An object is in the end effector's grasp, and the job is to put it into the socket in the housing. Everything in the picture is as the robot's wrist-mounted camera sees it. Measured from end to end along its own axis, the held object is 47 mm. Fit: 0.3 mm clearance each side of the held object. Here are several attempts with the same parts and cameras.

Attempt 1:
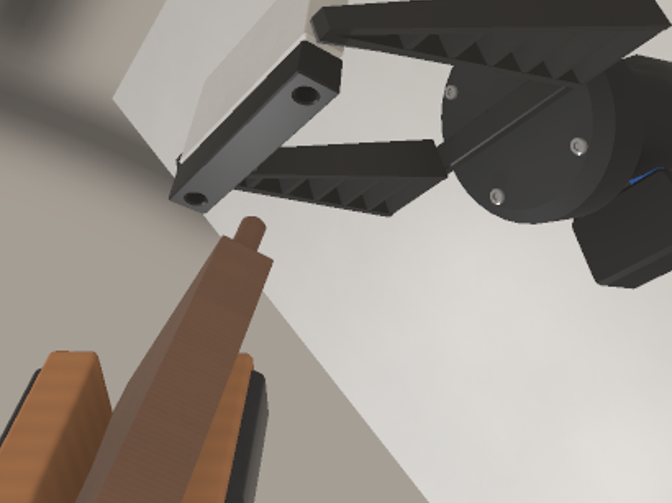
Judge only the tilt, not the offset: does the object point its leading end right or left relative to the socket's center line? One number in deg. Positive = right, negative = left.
+11

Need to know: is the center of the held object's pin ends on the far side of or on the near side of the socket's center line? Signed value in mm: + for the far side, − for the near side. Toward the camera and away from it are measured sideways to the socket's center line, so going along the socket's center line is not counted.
+2.4

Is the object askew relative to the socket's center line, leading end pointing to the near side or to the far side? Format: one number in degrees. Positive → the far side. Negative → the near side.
+5

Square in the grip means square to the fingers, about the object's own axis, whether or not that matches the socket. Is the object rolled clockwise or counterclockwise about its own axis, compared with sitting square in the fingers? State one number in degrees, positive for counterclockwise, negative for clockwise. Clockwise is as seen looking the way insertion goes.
-27

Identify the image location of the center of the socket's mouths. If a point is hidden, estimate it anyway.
(245, 152)

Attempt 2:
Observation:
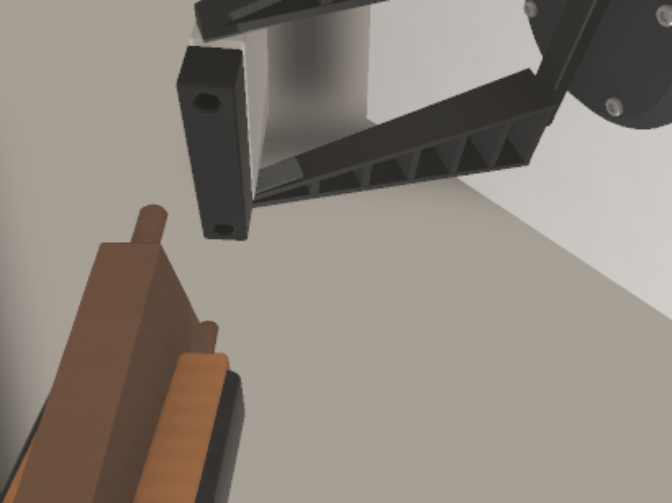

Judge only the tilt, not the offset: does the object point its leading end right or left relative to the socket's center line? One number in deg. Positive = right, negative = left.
0

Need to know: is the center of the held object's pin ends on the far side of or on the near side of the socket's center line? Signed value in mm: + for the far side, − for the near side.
+2.0

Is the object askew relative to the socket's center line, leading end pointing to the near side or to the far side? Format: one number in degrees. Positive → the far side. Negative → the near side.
0

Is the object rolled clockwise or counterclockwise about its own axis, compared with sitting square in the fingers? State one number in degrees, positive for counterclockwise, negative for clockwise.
0

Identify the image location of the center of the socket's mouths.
(216, 174)

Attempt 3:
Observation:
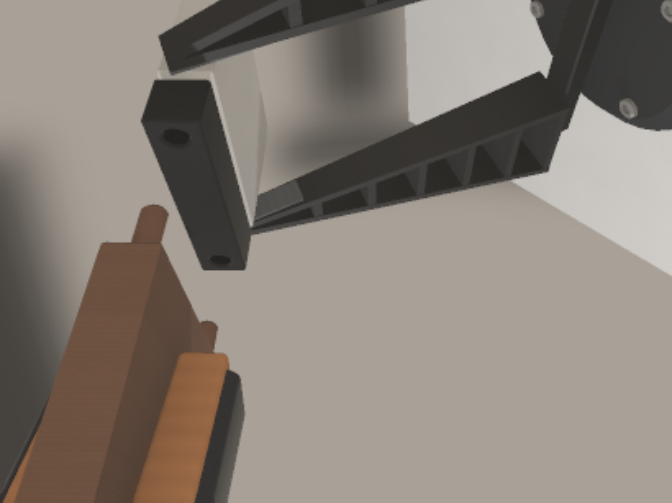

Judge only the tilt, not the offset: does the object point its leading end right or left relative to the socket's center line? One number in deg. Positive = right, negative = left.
0

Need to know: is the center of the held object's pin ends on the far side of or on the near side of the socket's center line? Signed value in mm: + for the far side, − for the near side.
0.0

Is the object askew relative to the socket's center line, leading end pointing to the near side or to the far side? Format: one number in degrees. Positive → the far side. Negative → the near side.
0

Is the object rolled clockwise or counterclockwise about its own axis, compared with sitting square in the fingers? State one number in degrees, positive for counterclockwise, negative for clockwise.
0

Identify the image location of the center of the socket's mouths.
(200, 207)

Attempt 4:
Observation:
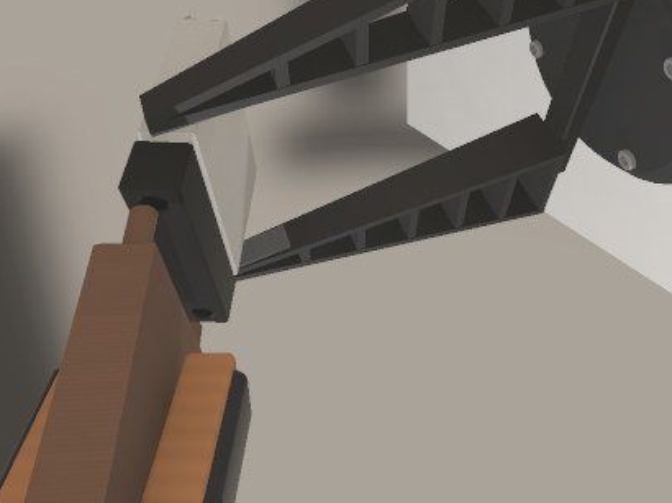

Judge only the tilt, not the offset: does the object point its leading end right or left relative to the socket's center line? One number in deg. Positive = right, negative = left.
-5

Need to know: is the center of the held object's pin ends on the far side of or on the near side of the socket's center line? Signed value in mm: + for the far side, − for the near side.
-4.2

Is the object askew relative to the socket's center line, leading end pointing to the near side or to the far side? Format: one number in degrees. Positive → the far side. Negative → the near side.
+2

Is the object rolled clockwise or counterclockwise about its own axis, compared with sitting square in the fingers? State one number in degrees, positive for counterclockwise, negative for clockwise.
-2

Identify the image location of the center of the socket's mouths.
(181, 266)

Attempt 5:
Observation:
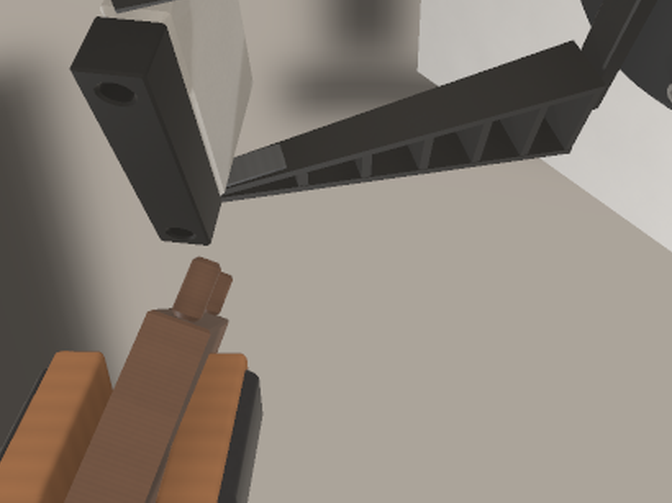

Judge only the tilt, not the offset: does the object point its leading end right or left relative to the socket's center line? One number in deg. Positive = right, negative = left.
+8

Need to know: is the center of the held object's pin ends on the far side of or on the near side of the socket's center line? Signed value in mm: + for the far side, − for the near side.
+14.3

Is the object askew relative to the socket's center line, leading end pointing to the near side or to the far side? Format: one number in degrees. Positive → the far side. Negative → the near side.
-17

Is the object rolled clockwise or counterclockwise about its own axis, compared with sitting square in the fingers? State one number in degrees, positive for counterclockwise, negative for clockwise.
-10

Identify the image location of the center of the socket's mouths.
(153, 176)
